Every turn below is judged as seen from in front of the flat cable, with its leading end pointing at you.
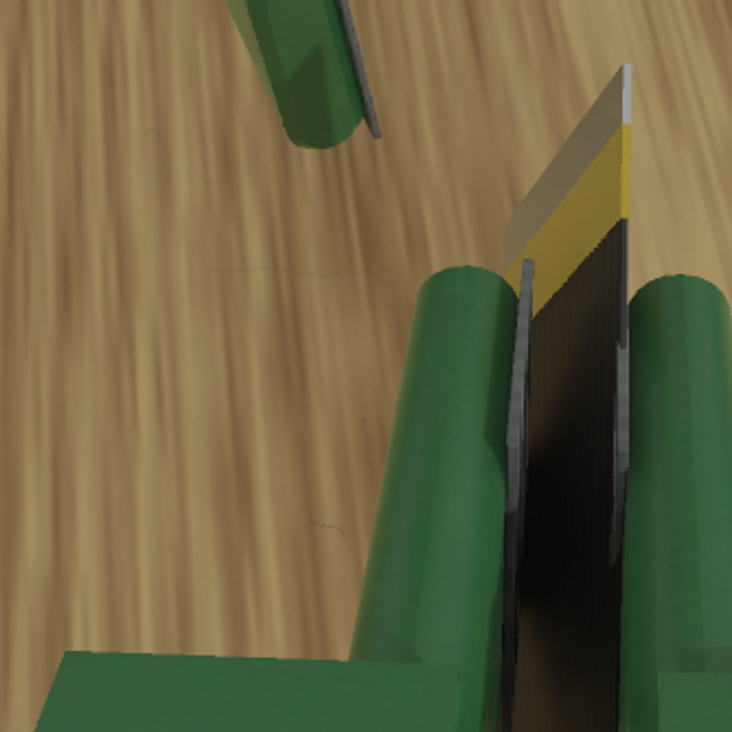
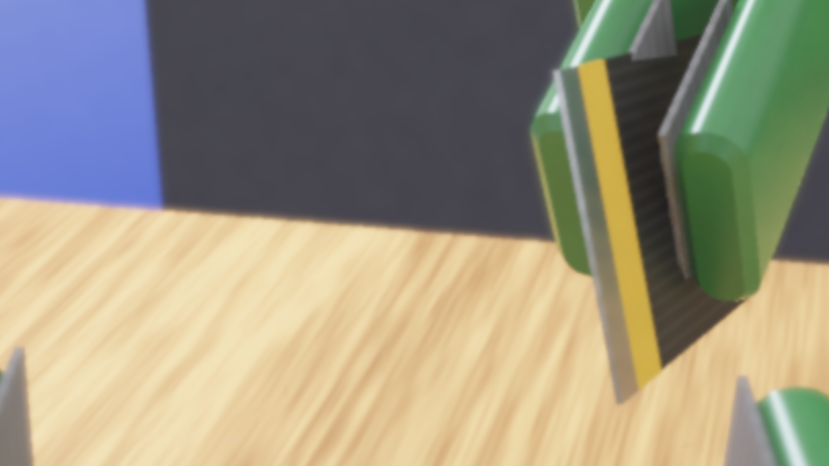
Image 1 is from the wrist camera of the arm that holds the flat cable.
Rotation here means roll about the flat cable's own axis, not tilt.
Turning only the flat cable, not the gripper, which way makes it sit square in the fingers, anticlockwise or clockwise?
clockwise
